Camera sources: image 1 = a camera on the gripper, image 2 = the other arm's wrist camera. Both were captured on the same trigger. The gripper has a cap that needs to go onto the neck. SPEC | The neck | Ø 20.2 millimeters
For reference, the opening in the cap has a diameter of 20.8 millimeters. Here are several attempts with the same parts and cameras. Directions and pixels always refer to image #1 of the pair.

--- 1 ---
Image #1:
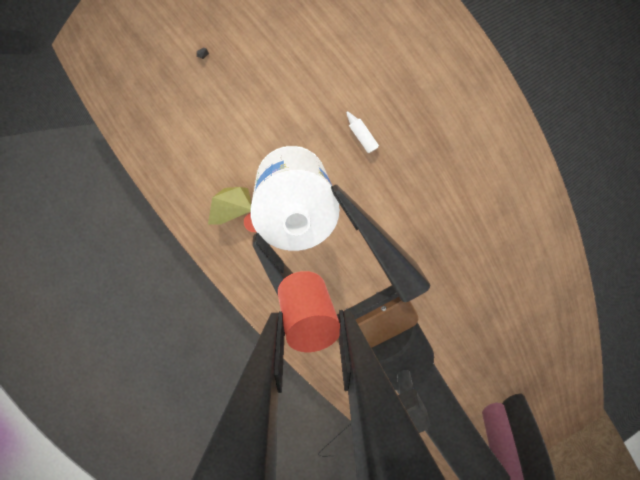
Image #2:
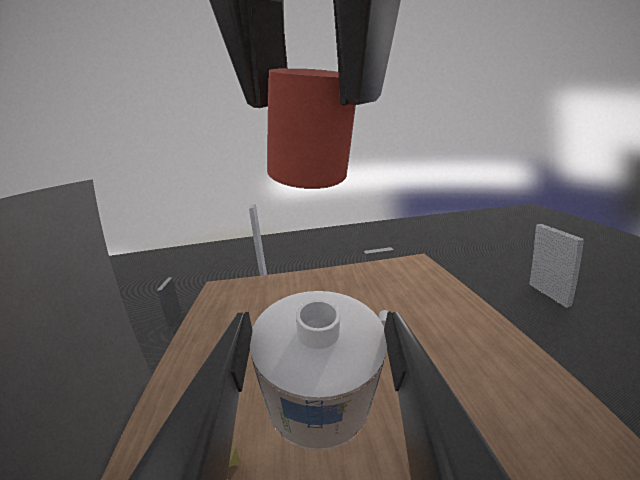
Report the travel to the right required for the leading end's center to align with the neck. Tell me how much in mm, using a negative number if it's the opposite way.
2.1

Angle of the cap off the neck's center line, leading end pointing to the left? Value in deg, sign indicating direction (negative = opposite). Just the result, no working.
5

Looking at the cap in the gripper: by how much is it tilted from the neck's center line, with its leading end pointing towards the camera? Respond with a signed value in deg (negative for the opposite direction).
1

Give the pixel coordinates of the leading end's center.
(301, 290)

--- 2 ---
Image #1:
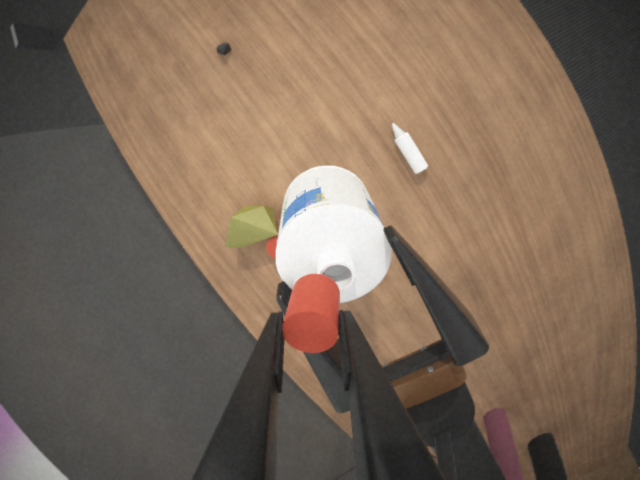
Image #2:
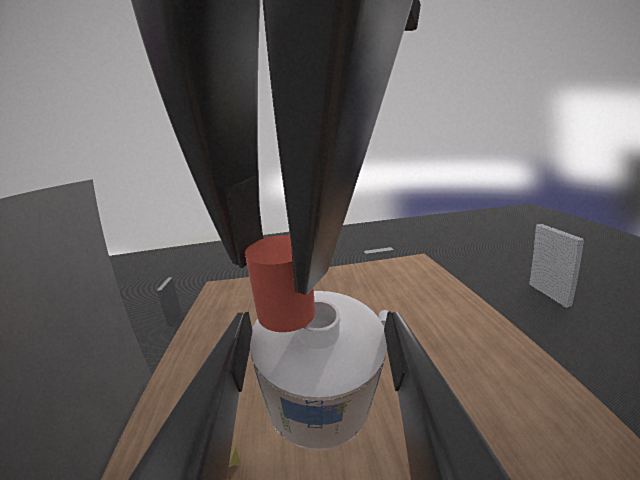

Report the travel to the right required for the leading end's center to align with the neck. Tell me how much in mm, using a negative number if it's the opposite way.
11.7

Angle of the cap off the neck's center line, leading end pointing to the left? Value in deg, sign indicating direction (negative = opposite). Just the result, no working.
-7

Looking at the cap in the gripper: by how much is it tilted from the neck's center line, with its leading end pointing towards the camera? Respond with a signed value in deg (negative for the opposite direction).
-6

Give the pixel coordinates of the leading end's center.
(316, 293)

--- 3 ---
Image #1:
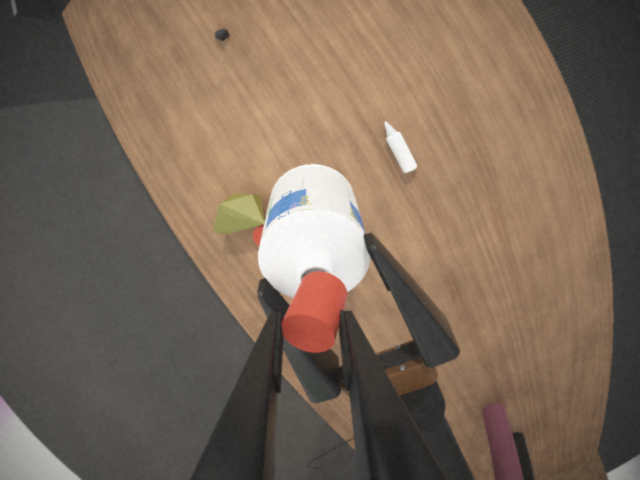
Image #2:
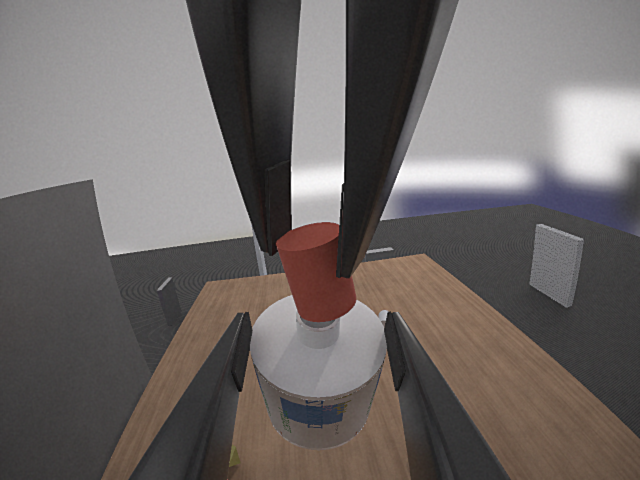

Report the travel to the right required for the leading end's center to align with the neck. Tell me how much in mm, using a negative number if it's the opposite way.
-4.2

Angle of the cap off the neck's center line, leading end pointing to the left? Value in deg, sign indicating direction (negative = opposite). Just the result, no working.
-16

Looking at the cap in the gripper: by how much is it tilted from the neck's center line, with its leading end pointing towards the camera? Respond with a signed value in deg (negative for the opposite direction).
-4

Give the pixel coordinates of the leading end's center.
(323, 290)

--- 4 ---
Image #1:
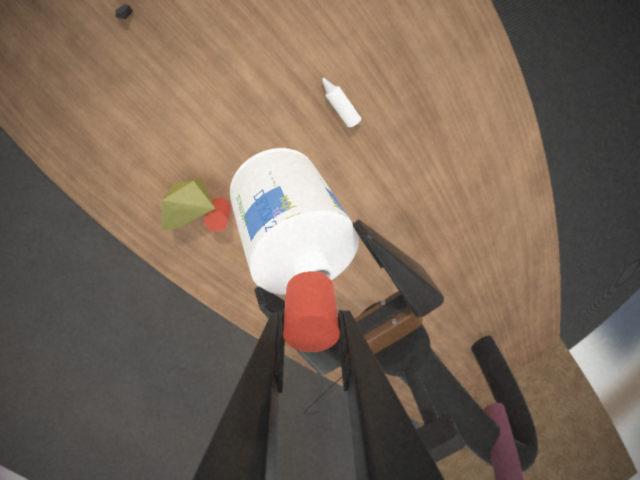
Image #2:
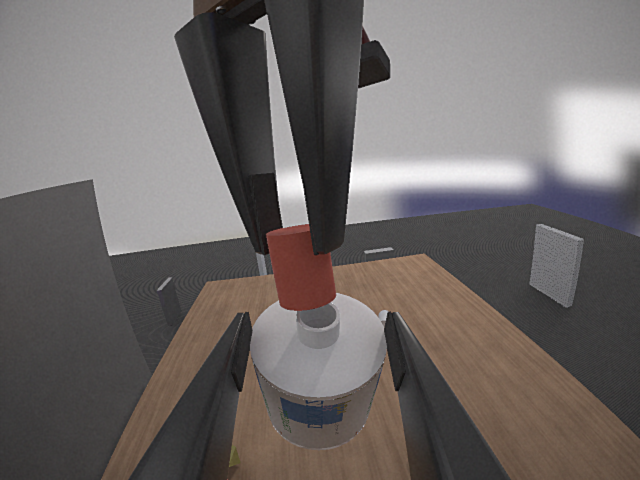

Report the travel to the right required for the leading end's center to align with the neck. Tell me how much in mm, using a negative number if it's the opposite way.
5.4

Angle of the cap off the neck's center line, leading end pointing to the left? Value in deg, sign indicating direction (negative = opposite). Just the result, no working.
-14

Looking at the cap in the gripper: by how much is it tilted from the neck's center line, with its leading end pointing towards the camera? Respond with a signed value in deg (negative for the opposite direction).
-20

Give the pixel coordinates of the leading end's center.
(310, 289)

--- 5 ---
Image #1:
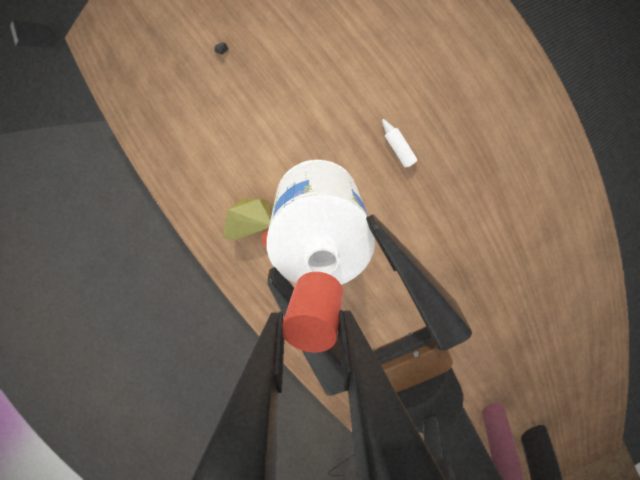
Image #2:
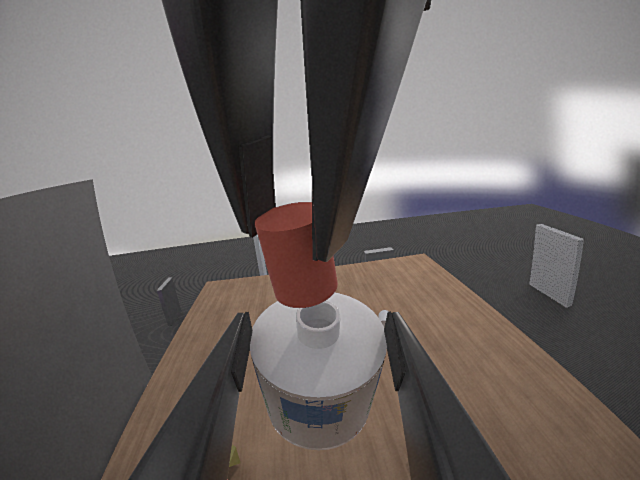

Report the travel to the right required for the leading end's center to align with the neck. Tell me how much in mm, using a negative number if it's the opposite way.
2.8

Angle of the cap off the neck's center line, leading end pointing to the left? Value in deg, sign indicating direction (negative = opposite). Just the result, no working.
-11

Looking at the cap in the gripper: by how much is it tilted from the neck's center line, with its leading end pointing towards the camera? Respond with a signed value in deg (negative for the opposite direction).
-1

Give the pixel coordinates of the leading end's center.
(319, 290)
